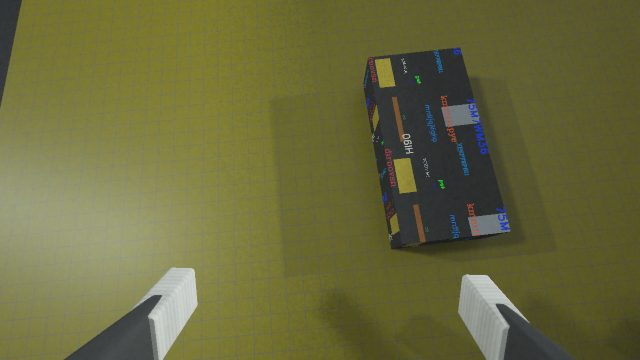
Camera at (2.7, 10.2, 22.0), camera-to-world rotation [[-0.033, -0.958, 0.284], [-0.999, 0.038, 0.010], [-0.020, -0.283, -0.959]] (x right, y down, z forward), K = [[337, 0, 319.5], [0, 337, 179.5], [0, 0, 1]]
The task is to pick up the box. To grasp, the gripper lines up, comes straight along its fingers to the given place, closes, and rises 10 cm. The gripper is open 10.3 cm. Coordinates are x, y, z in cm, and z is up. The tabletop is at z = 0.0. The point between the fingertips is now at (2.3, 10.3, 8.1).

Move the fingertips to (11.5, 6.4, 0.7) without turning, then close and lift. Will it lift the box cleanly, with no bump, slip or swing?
No.

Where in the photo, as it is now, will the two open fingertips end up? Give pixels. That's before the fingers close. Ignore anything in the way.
(303, 142) and (455, 144)

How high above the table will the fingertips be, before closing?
0.7 cm
